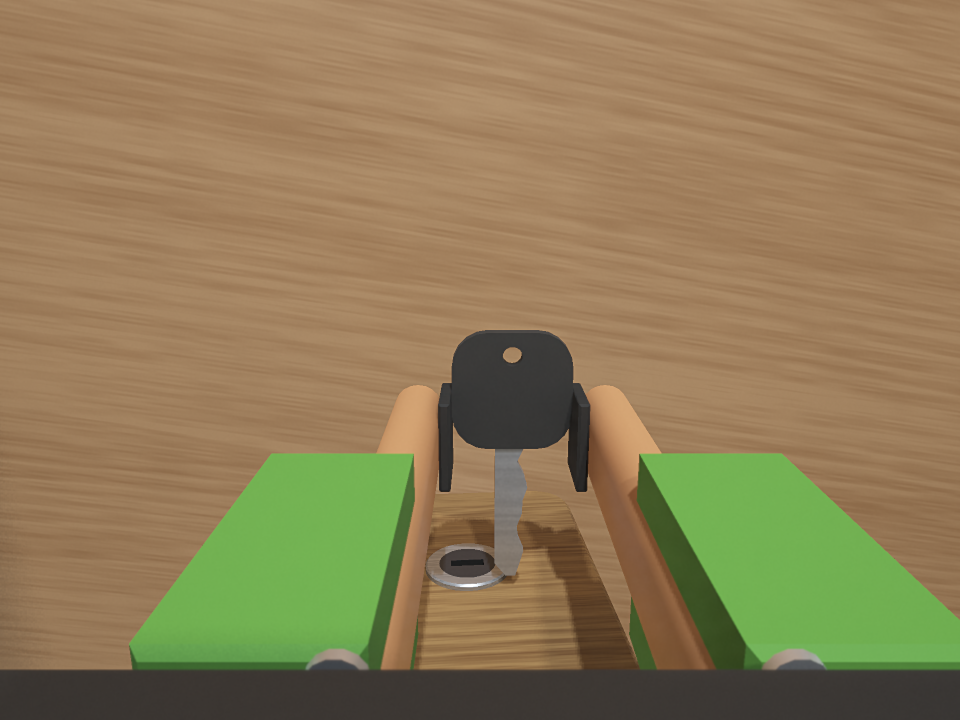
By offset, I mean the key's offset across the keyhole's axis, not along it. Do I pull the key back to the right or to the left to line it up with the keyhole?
left

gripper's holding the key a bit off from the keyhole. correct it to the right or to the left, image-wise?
to the left

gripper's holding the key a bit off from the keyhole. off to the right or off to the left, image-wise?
to the right

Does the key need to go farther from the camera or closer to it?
Farther from the camera, by 7.3 mm.

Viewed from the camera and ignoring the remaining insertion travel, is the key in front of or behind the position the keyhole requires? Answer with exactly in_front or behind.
in_front

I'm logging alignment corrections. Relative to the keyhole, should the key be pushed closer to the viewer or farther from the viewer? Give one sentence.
It should be pushed farther from the viewer.
